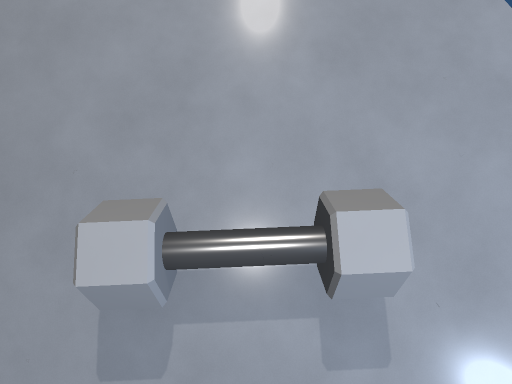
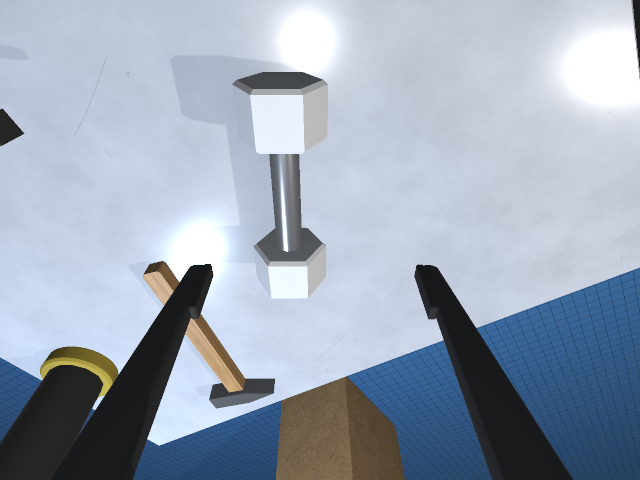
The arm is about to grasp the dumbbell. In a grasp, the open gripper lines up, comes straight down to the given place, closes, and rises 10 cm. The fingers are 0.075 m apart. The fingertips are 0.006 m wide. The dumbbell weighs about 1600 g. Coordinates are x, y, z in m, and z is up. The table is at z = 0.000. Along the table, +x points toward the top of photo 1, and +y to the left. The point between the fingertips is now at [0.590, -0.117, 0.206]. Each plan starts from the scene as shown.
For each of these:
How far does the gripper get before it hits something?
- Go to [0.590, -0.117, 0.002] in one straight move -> About 0.148 m
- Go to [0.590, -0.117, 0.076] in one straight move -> All the way
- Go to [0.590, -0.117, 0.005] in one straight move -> About 0.147 m
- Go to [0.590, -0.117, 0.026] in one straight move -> About 0.147 m
